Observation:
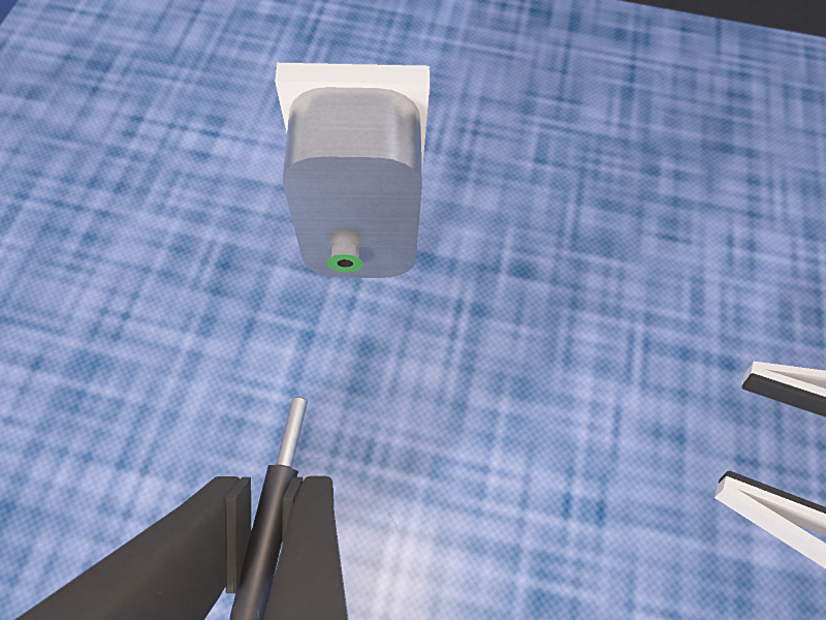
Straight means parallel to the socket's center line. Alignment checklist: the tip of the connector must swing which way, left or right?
left
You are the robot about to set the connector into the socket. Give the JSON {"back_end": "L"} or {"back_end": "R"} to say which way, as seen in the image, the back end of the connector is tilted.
{"back_end": "L"}
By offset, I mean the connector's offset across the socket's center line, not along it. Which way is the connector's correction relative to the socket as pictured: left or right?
Right
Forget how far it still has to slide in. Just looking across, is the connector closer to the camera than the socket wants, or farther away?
farther away
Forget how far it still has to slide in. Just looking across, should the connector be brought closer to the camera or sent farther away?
closer
